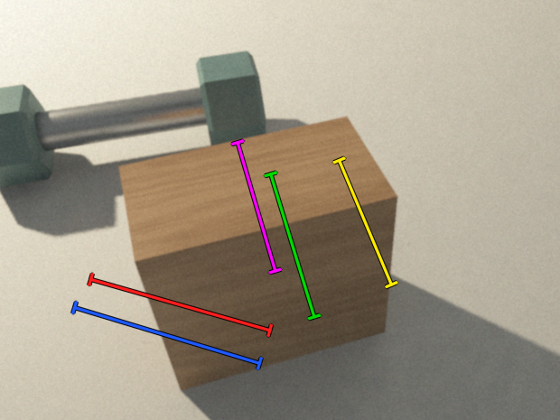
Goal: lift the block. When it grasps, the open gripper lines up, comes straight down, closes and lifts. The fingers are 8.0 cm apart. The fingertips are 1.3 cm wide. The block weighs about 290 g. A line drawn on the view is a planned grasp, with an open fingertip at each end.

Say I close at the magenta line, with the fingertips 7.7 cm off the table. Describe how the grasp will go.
It's held firmly, and lifts cleanly.
